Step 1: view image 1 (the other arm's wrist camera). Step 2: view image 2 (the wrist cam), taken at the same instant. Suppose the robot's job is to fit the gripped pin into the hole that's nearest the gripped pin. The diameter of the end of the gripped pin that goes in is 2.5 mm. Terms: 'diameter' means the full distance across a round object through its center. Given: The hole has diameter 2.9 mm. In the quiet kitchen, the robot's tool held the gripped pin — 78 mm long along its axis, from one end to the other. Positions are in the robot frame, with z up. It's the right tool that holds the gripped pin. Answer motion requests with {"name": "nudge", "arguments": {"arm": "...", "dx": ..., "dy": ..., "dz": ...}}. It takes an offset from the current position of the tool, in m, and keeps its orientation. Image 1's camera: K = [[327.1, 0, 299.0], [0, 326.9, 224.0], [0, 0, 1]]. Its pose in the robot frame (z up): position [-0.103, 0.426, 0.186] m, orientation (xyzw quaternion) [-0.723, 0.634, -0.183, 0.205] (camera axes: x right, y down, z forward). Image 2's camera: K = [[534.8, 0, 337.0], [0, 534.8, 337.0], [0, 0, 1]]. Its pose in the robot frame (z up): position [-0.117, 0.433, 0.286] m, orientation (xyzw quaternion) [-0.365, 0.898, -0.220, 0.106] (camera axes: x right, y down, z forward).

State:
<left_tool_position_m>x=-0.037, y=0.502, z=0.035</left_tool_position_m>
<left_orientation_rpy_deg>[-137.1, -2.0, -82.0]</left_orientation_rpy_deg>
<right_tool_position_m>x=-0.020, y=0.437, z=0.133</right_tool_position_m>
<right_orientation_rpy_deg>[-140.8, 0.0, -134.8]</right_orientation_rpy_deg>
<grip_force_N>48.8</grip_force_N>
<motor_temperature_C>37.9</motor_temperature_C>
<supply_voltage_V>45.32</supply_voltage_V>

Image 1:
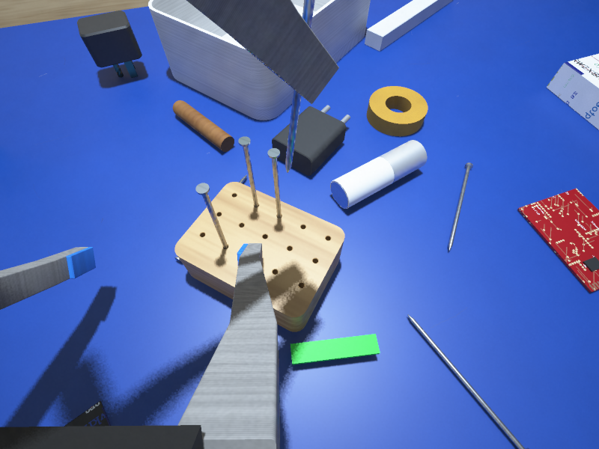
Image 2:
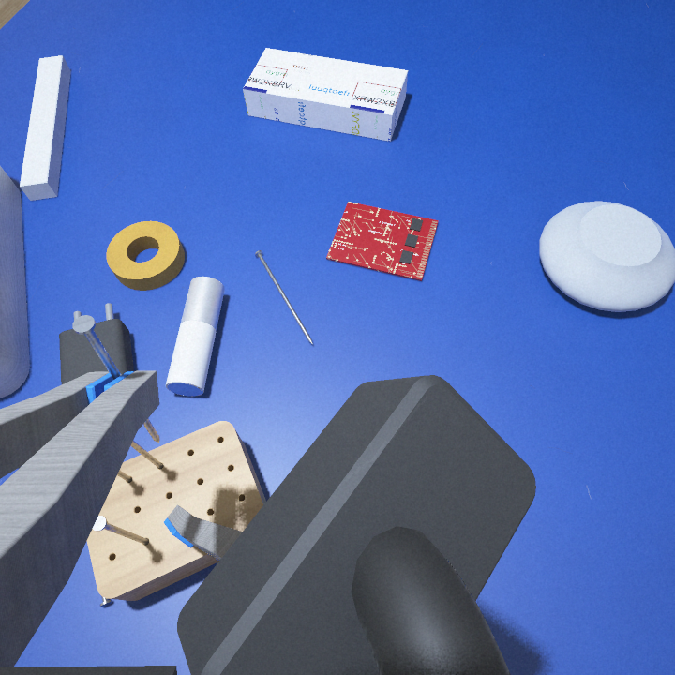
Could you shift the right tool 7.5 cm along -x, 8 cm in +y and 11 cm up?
{"name": "nudge", "arguments": {"arm": "right", "dx": -0.075, "dy": 0.080, "dz": 0.110}}
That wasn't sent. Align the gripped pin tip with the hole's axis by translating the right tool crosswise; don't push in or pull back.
{"name": "nudge", "arguments": {"arm": "right", "dx": 0.000, "dy": 0.000, "dz": 0.000}}
